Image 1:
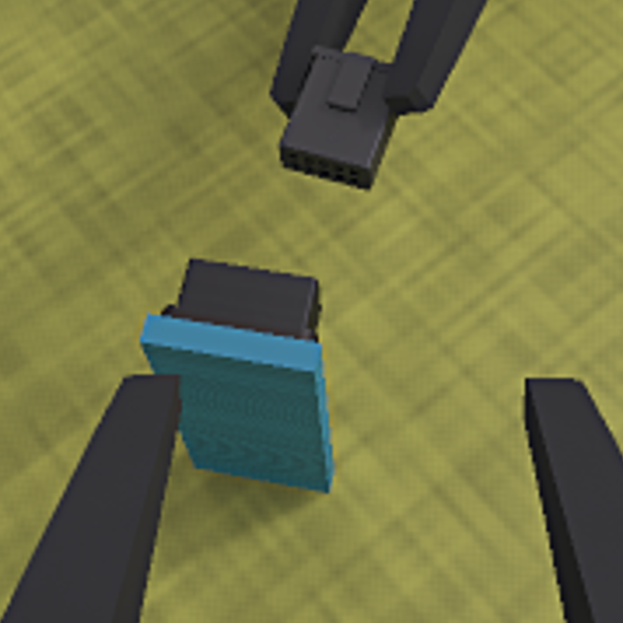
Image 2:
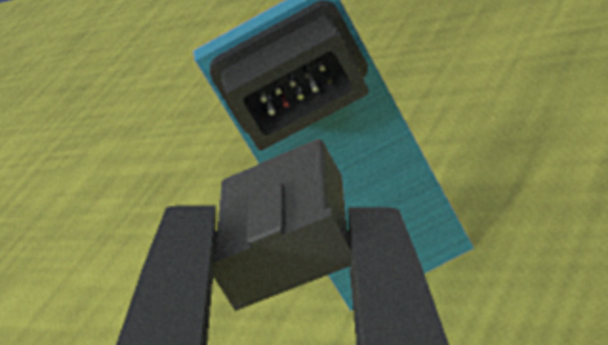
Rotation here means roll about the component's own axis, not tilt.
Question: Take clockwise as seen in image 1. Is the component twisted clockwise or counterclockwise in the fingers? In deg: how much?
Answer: clockwise, 27°
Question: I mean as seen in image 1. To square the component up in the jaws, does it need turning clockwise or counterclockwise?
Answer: counterclockwise
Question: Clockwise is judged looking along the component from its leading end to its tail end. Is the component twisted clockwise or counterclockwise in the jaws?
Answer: clockwise
